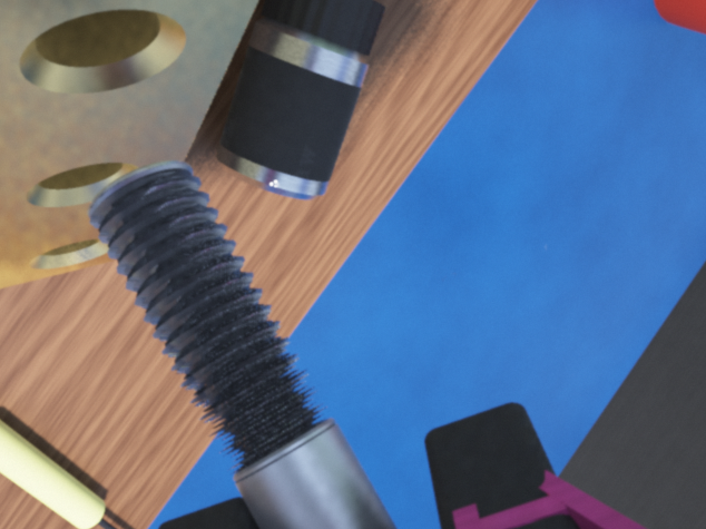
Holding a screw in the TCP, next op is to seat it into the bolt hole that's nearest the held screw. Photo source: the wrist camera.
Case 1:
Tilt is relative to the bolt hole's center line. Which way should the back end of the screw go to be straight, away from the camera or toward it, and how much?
Away from the camera, 4 degrees.

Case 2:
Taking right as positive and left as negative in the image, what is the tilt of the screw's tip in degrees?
-10°

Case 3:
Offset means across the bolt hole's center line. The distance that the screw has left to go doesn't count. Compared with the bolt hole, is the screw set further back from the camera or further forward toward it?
Further back

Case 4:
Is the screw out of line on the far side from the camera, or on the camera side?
On the far side from the camera, 4.0 mm.

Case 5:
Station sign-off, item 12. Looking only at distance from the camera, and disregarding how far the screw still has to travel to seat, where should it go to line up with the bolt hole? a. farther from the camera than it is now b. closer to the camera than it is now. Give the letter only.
b

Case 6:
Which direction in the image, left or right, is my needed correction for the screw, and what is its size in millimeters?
Right, 1.2 mm
